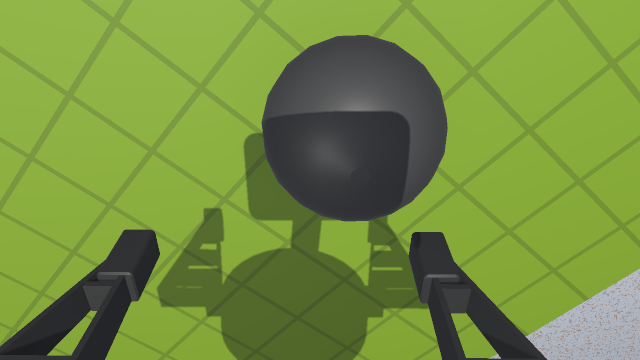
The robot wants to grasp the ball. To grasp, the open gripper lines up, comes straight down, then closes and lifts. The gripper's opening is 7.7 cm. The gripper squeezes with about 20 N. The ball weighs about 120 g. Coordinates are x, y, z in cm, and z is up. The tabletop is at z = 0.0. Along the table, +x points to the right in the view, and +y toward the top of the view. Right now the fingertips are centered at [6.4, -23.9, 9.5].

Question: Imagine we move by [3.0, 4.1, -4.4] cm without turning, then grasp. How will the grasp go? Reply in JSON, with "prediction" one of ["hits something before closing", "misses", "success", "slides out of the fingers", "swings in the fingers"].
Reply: {"prediction": "slides out of the fingers"}
